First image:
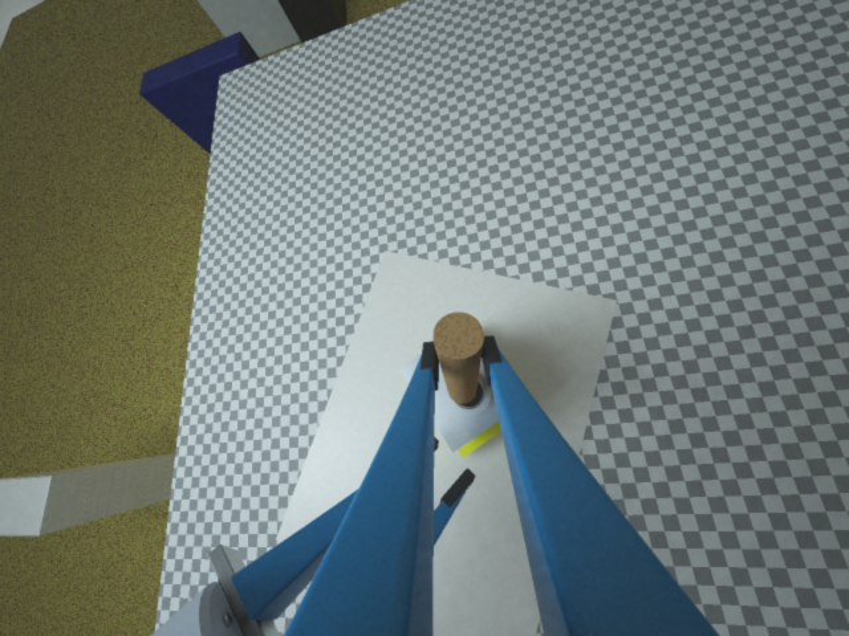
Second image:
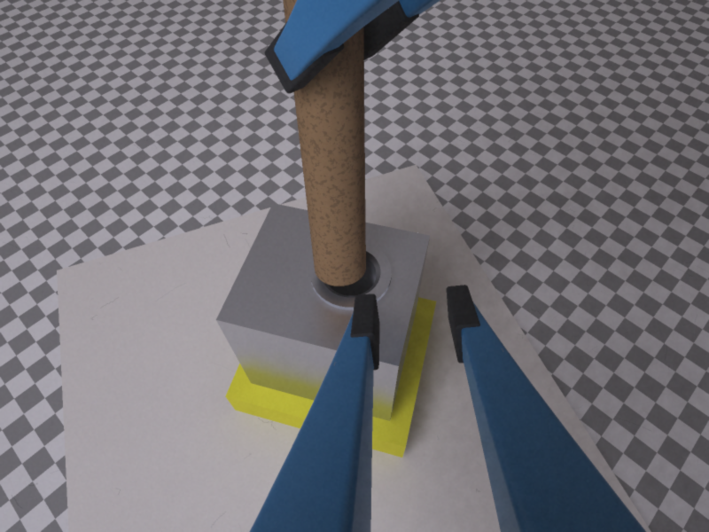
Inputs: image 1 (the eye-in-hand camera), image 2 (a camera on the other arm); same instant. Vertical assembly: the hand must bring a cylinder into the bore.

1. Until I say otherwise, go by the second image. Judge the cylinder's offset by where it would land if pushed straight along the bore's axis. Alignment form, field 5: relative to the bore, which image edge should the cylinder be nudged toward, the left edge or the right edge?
Right edge
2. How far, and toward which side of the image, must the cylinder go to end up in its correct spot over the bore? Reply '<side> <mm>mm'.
right 3.9mm
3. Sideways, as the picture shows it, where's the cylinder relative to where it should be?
Too far left
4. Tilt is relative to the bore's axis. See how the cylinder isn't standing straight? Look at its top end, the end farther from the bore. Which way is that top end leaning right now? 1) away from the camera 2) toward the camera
1
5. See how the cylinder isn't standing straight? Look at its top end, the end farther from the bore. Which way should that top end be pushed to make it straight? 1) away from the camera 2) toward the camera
2
